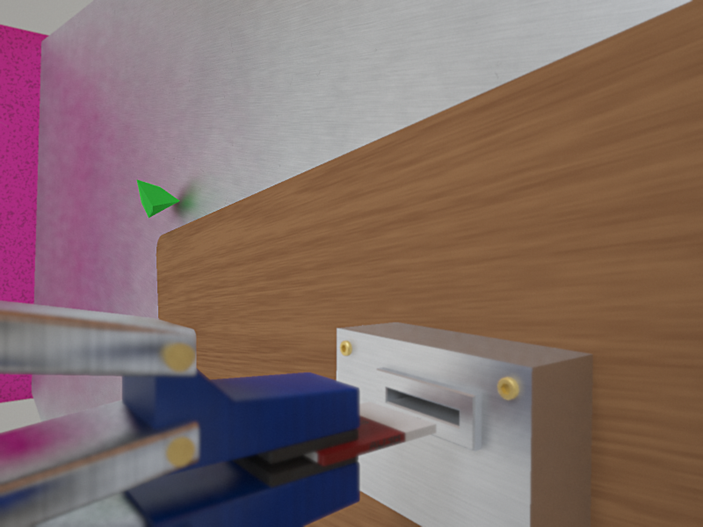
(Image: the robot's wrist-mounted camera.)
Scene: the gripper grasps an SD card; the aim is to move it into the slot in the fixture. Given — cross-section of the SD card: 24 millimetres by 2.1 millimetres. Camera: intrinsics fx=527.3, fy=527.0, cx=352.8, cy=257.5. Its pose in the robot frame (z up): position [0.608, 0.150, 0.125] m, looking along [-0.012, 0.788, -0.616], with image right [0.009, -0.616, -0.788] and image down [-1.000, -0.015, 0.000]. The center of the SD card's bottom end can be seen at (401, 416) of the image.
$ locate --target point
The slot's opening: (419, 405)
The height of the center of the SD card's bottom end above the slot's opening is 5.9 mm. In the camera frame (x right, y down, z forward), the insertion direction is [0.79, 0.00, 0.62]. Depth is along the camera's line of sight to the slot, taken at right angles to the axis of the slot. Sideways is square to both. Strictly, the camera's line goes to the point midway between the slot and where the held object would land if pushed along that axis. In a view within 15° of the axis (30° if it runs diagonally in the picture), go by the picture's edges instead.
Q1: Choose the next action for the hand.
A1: Shift the SD card 1 mm toward the top of the picture and 1 mm nearer to the camera. Then slide it straight in.
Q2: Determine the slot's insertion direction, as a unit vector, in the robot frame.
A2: [0.00, 0.00, -1.00]
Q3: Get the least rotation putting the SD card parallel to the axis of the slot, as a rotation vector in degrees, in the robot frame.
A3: [0, 0, 0]
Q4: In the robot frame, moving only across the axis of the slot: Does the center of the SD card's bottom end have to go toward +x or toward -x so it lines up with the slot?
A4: +x
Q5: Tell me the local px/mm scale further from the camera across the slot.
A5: 2.7
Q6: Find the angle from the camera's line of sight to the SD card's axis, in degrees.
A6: 49°
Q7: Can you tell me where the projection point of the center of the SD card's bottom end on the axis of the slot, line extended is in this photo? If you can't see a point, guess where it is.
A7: (402, 410)
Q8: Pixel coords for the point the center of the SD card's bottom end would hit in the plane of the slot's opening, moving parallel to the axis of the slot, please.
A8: (418, 411)
